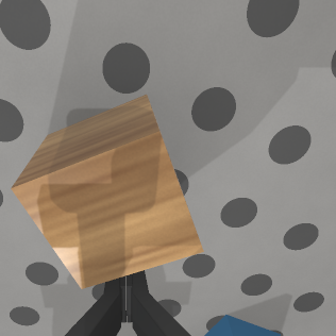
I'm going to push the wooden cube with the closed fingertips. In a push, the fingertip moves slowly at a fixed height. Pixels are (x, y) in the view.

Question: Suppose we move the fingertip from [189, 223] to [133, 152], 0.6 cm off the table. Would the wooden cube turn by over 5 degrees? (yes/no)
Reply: yes
